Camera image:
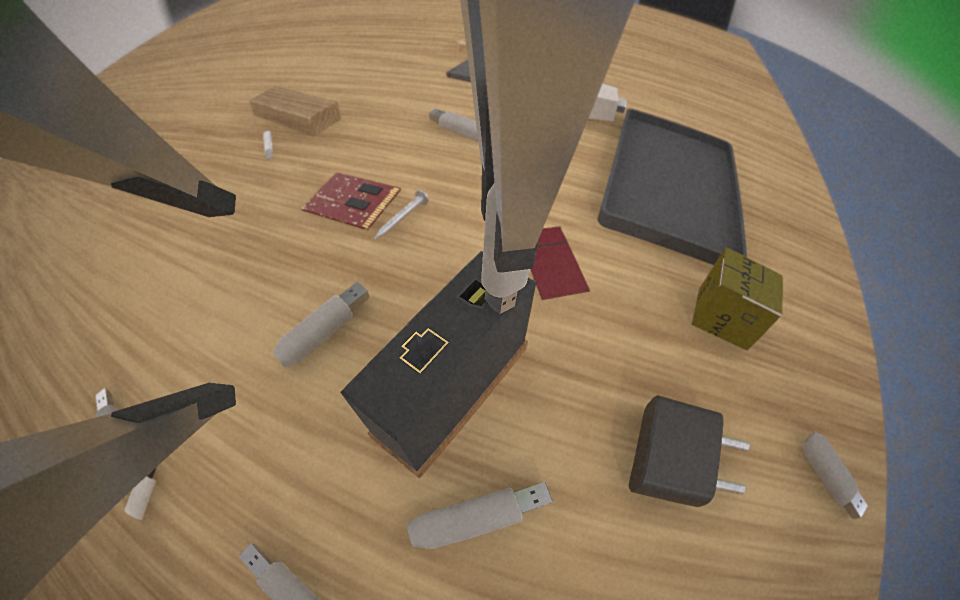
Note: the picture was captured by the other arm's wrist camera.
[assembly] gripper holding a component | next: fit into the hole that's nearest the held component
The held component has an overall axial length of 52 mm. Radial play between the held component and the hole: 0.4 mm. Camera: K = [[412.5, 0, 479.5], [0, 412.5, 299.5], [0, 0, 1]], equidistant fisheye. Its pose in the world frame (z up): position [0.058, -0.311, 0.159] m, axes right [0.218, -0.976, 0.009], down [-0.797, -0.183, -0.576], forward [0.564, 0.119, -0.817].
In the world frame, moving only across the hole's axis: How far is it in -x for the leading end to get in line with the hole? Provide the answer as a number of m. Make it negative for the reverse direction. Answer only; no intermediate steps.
-0.002
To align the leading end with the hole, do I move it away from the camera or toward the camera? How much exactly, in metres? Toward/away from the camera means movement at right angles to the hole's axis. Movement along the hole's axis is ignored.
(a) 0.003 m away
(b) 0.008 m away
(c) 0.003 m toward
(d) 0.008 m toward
a
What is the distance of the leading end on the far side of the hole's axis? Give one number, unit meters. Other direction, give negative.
-0.003
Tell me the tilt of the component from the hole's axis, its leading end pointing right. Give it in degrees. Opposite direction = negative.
-2
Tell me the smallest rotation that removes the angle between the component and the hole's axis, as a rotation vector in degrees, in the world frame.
[-2, 2, 0]
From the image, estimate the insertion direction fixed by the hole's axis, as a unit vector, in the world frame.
[0.00, 0.00, -1.00]
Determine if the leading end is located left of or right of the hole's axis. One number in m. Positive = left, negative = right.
-0.008
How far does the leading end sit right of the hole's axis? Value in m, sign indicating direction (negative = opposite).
+0.008
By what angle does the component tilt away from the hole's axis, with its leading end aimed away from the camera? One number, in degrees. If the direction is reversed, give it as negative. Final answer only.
+2
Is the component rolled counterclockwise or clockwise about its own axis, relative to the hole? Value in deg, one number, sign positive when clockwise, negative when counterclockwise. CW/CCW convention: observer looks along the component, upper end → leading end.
+21
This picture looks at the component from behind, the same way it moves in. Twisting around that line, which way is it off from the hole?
Clockwise.
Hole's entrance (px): [477, 294]
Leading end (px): [501, 302]
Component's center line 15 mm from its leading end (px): [505, 274]
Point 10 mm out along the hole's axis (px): [477, 274]
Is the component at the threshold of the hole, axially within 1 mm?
Yes
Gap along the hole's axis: 0.001 m
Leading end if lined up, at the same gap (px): [477, 292]
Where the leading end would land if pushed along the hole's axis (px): [500, 303]
